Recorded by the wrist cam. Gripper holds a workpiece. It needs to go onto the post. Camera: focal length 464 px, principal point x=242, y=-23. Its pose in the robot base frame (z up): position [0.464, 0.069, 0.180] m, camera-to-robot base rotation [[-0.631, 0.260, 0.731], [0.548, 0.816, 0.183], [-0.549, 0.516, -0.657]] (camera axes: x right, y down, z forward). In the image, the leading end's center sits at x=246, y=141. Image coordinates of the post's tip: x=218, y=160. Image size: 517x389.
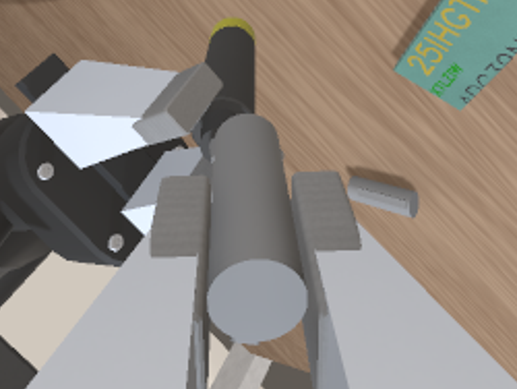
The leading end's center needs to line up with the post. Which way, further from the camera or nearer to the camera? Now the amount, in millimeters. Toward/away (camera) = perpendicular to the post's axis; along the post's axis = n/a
7.3 mm further

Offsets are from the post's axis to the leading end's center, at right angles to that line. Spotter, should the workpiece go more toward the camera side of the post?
No
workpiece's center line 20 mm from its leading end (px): x=250, y=201
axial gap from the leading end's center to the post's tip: 2.6 mm
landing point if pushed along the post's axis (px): x=246, y=135

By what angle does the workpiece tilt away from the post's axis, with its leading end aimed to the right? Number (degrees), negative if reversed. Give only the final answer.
-3

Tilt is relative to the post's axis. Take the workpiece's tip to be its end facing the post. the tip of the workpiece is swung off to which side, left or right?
left

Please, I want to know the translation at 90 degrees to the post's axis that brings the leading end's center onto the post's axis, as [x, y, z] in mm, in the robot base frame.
[7.3, 2.0, 6.0]
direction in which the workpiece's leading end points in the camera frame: [-0.03, -0.23, 0.97]

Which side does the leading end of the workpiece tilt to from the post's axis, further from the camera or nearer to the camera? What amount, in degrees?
0°
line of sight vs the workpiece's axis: 33°

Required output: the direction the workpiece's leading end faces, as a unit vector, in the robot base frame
[0.67, -0.03, -0.74]
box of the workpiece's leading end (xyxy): [214, 112, 278, 169]

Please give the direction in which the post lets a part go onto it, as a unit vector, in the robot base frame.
[0.63, 0.00, -0.77]

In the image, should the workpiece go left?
Yes

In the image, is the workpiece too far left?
No
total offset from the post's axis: 9.7 mm
